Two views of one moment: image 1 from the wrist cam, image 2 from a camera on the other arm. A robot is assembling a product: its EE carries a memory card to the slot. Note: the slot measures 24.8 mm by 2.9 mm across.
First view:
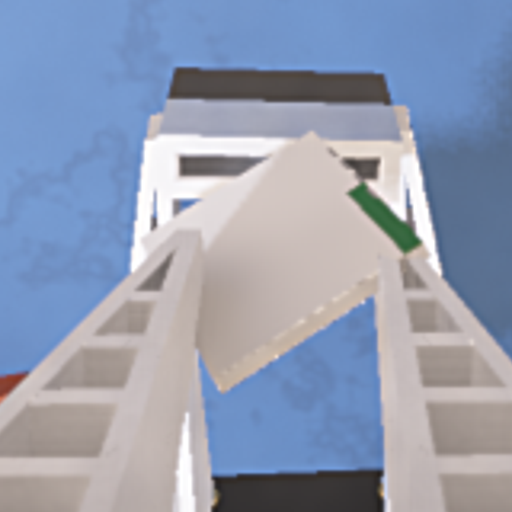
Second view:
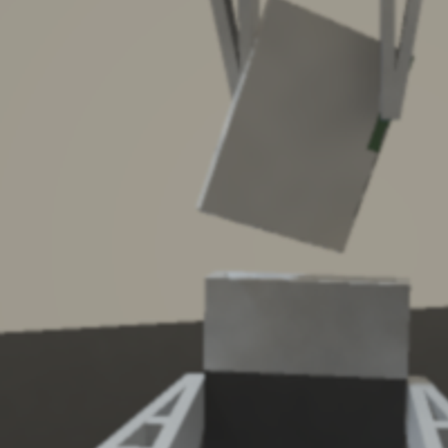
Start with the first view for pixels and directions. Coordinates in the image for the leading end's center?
x=230, y=190
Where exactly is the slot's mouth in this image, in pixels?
x=279, y=169
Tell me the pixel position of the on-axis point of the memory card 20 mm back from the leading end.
x=284, y=263
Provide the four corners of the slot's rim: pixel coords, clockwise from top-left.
x=179, y=156, x=380, y=161, x=379, y=183, x=178, y=178
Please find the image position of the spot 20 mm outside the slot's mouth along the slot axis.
x=280, y=239
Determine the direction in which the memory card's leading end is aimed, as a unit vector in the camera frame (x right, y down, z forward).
[-0.35, -0.27, 0.90]
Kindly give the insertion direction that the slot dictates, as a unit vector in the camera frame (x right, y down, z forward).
[-0.04, -0.27, 0.96]
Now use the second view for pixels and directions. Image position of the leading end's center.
x=271, y=232
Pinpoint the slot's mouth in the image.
x=309, y=277
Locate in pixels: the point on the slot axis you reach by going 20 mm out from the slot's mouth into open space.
x=313, y=143
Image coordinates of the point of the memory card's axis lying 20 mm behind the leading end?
x=316, y=104
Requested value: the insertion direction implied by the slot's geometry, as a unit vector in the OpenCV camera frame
[-0.03, 0.99, 0.10]
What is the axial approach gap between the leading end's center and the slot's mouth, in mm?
6.6 mm
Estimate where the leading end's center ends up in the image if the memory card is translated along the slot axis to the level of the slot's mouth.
x=270, y=276
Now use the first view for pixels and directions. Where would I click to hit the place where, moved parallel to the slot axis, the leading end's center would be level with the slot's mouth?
x=232, y=169
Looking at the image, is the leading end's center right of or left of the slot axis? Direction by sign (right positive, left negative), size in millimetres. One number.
-5.9
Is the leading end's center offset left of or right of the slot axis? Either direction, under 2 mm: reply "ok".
Left
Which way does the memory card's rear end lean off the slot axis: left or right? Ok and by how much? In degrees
Right, 18°
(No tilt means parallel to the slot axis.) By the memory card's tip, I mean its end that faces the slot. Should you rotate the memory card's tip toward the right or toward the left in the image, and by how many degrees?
Toward the right, 18°
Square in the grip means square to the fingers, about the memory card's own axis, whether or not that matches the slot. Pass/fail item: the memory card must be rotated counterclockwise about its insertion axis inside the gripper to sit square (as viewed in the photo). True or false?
False
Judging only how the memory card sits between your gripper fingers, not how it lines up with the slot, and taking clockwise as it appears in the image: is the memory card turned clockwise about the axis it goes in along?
No
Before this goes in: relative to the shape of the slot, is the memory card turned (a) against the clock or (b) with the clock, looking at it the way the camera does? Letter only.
a
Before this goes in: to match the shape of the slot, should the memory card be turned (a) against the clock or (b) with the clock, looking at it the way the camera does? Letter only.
b
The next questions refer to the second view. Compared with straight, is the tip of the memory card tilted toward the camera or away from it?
The tip is tilted 2° away from the camera.
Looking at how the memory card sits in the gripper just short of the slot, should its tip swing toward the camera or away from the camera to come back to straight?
Its tip should swing 2° toward the camera.
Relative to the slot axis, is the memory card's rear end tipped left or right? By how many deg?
Right, 18°
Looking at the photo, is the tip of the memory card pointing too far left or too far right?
It's pointing too far left.
